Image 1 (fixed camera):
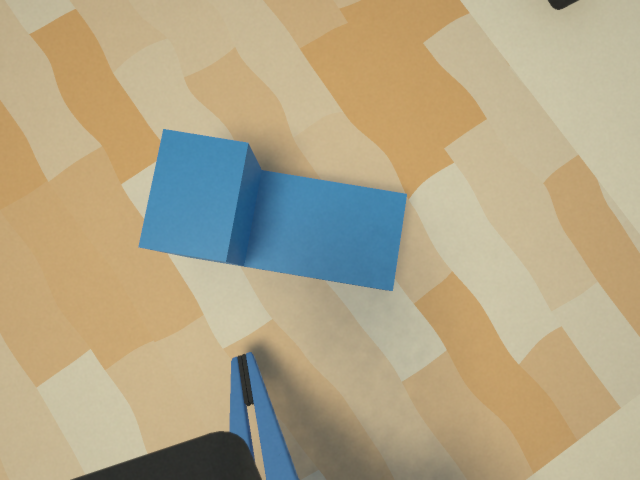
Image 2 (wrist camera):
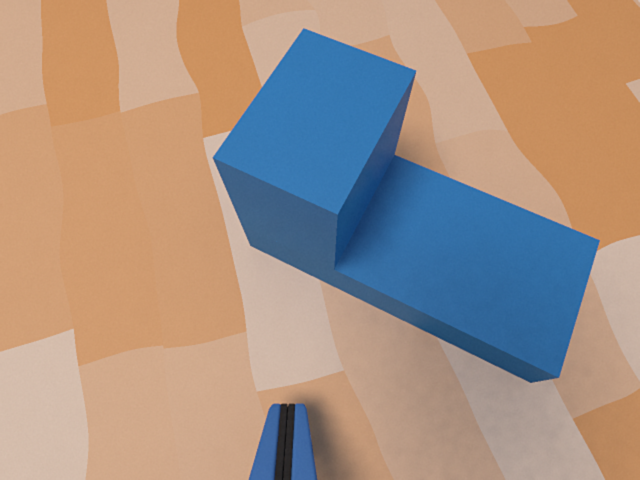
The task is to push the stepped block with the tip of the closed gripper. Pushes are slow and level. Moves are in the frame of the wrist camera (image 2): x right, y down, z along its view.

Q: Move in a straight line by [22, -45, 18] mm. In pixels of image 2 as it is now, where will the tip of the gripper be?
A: [361, 243]

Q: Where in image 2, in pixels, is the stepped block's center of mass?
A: [378, 210]

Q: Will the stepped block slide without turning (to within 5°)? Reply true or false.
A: true
